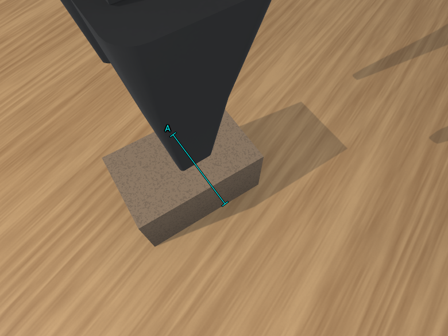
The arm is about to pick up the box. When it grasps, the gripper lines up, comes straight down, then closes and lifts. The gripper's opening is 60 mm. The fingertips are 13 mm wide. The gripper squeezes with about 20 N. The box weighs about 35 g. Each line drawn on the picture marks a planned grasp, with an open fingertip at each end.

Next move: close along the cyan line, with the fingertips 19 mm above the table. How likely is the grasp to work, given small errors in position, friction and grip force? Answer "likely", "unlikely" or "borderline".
likely
